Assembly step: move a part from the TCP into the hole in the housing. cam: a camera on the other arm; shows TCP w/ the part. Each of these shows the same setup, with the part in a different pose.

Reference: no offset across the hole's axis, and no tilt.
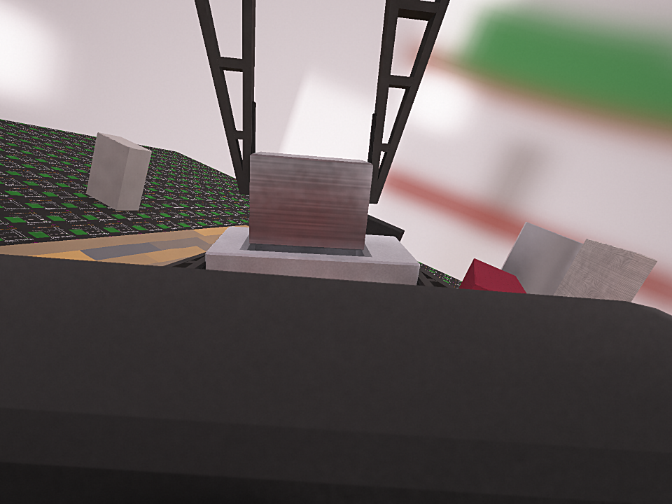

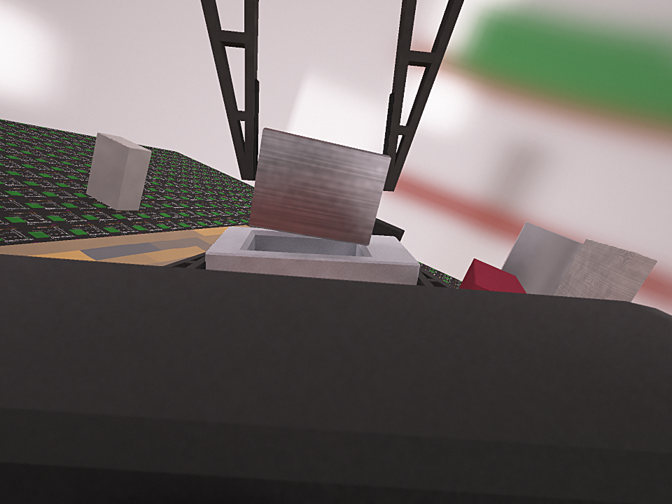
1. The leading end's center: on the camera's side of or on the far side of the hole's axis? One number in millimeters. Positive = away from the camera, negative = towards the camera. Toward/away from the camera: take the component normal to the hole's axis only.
-8.3
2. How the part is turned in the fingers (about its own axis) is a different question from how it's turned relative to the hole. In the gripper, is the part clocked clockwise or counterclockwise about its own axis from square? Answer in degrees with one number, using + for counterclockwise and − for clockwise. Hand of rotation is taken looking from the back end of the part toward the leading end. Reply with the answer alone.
6
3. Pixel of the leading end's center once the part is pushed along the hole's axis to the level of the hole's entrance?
[306, 247]

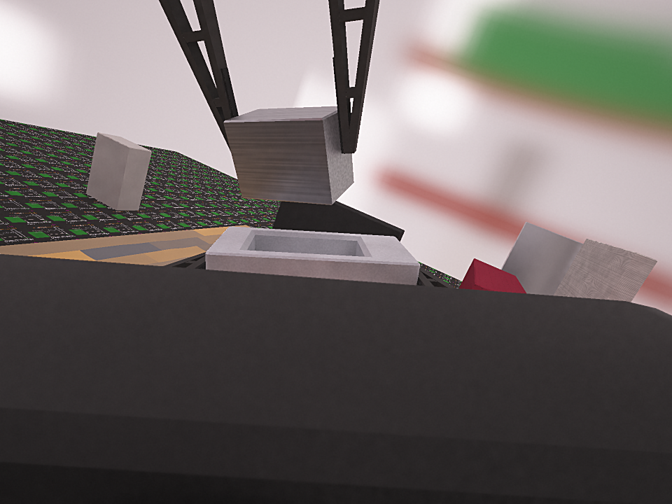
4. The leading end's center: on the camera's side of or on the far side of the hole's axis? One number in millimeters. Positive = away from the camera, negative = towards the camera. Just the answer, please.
19.4
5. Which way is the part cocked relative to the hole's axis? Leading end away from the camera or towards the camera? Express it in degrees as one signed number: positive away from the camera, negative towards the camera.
13
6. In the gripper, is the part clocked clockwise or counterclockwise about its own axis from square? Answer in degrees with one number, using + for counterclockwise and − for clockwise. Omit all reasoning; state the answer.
-7
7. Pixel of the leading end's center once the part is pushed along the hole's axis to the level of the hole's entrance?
[296, 231]

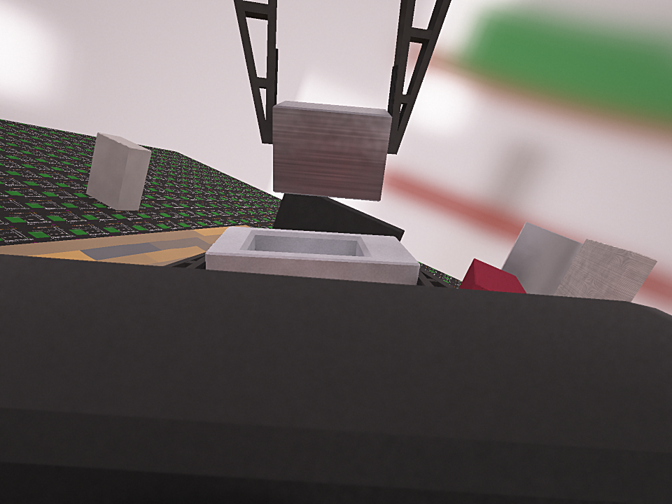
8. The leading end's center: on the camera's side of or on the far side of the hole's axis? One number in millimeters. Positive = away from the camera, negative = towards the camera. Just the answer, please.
15.4
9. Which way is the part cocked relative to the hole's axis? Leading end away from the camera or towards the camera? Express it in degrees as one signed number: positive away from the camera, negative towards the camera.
10
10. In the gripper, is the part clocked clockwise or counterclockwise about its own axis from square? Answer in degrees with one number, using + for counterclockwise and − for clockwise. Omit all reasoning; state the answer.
-12
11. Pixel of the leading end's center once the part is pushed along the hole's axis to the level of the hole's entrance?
[325, 235]

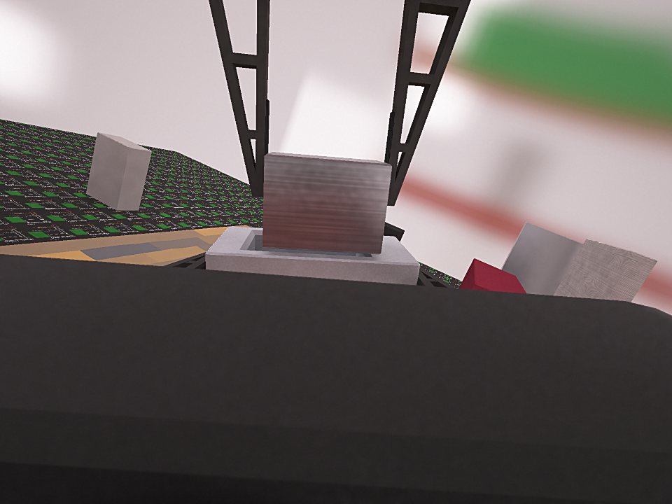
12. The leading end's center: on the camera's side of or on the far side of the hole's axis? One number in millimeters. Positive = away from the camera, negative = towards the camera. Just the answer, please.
-6.1
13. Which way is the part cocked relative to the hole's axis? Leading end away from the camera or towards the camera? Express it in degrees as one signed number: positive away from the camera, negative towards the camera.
0
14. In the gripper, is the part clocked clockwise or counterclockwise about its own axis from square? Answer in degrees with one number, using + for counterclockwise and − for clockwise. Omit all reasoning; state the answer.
0
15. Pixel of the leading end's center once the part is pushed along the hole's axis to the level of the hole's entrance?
[320, 247]

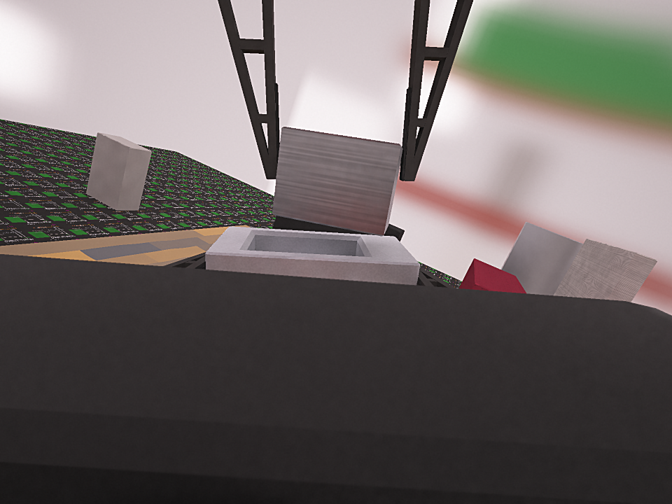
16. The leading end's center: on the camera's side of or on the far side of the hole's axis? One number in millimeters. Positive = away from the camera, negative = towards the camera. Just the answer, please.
0.4
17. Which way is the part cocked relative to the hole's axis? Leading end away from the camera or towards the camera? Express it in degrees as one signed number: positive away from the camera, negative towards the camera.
-2
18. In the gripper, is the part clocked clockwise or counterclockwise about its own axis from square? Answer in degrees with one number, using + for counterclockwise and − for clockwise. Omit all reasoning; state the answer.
-17
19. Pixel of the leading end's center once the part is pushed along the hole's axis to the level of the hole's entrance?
[331, 243]

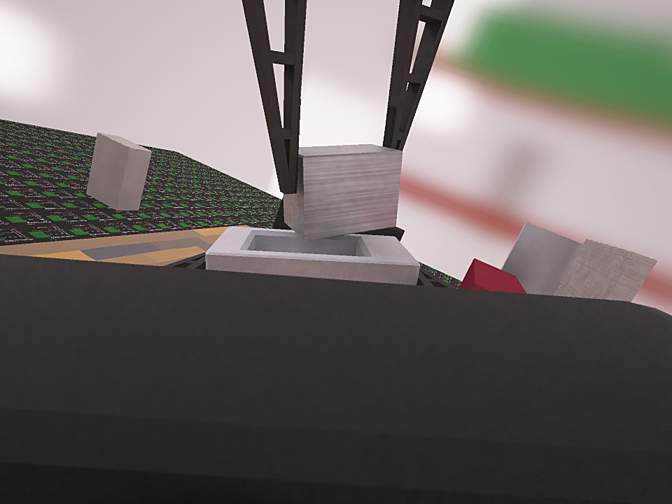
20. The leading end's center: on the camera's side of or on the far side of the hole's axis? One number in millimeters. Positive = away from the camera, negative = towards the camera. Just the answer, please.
14.7
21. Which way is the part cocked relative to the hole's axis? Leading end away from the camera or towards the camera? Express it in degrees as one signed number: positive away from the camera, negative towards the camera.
6
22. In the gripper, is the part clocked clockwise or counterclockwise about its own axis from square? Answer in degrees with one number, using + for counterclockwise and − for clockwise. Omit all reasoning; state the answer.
-9
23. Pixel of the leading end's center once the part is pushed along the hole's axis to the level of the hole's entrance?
[338, 236]
